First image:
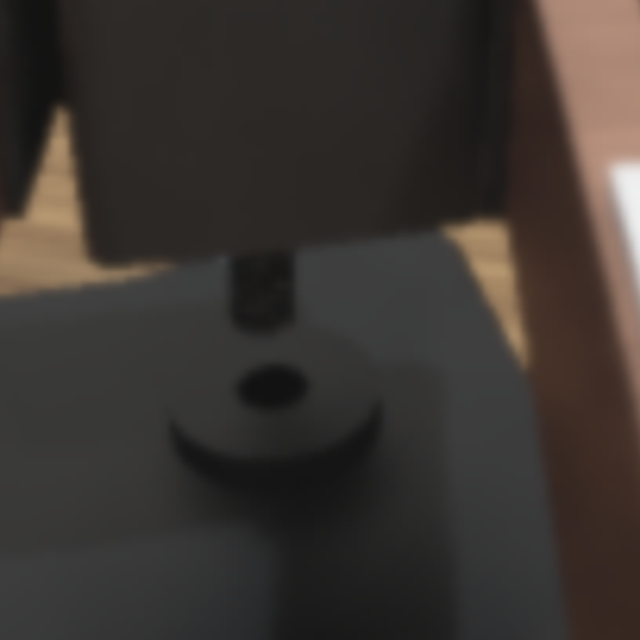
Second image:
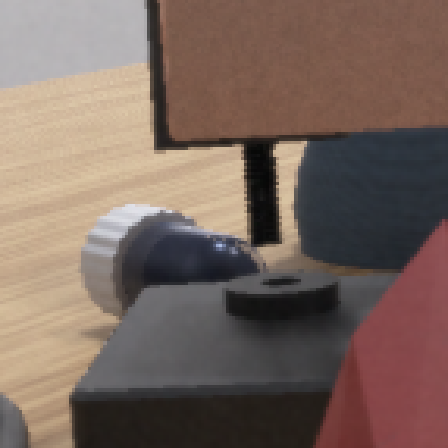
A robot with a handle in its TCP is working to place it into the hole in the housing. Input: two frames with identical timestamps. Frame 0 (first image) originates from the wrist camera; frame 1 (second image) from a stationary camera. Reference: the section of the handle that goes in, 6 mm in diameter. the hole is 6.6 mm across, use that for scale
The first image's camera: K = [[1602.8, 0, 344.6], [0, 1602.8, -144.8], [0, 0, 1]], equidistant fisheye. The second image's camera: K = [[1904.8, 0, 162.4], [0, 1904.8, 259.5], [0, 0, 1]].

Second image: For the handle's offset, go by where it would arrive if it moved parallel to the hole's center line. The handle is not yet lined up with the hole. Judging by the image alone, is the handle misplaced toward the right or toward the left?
Toward the left
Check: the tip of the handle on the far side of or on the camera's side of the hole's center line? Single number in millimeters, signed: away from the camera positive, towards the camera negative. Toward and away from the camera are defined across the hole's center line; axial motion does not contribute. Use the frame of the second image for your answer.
0.2
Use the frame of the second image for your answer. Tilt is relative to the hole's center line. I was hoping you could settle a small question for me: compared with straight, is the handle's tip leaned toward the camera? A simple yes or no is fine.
Yes
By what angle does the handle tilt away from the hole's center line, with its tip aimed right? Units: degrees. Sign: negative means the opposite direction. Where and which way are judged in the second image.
0
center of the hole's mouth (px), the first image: (272, 387)
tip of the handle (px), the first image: (263, 317)
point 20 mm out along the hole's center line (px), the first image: (254, 202)
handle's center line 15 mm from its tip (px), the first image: (258, 173)
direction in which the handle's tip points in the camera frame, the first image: [0.00, 0.94, 0.35]
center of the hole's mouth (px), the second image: (281, 281)
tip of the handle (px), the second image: (265, 244)
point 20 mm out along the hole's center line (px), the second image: (272, 161)
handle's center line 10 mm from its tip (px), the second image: (261, 184)
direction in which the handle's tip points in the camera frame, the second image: [0.08, 0.99, 0.13]
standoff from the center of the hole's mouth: 6.4 mm
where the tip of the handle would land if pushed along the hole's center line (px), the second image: (268, 282)
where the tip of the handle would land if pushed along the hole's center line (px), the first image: (268, 372)
